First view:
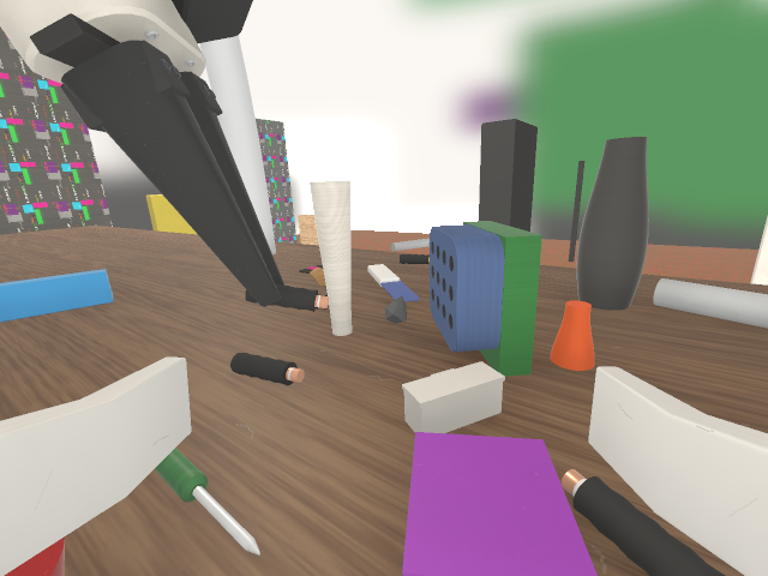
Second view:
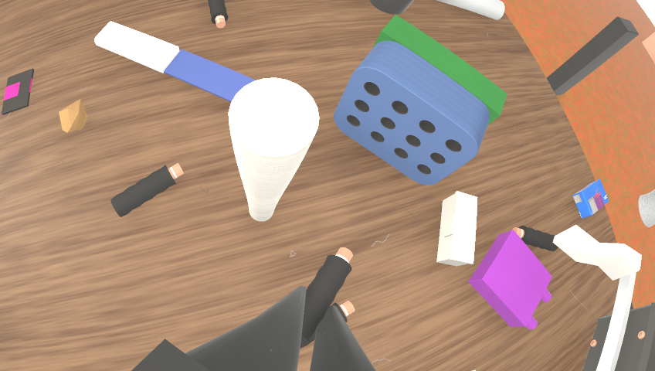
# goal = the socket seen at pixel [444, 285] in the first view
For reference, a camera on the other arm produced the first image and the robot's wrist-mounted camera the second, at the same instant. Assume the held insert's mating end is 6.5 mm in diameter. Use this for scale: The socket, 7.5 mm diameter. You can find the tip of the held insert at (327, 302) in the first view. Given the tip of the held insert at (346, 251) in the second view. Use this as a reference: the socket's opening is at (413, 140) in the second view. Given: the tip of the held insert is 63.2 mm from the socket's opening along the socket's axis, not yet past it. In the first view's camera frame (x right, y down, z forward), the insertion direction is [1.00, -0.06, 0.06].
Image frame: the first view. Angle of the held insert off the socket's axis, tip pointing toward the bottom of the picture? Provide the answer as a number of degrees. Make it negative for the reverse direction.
12
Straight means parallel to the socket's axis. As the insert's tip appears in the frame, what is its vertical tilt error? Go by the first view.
Tip tilted down
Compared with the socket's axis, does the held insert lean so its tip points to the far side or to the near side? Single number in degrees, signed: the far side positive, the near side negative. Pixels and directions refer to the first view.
2
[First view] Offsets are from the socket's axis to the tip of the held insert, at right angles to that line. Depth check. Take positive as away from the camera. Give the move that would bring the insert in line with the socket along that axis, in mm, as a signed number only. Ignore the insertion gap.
-2.0
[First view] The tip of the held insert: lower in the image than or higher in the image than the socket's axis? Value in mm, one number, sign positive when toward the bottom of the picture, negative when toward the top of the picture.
5.6
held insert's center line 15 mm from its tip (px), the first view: (299, 298)
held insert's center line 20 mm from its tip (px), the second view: (323, 289)
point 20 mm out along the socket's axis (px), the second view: (396, 171)
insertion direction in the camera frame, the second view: [0.51, -0.76, 0.39]
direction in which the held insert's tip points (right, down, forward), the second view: [0.48, -0.66, 0.58]
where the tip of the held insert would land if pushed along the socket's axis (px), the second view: (407, 145)
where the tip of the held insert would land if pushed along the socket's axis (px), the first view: (443, 295)
